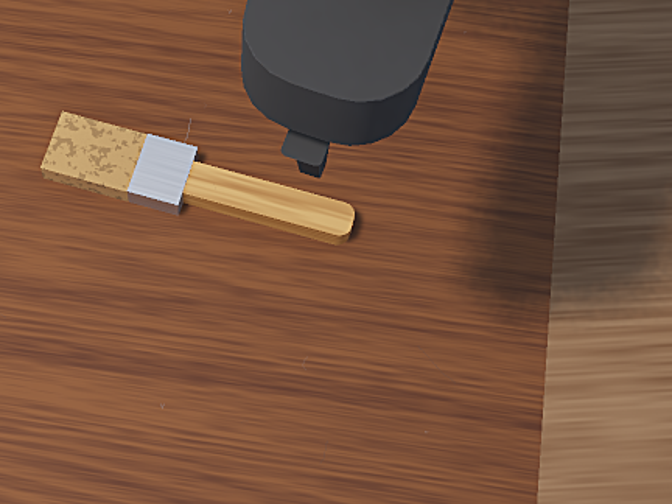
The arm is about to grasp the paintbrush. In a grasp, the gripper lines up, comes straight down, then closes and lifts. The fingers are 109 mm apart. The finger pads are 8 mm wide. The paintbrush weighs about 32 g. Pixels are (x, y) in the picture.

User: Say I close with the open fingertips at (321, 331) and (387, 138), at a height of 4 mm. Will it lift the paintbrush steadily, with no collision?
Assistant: No
